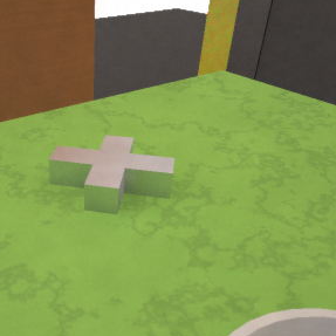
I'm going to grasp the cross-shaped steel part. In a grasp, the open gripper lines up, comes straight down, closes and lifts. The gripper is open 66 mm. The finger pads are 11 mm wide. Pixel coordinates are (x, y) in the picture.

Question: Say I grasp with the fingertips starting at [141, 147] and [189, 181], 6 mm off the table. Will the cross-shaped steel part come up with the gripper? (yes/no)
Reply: no
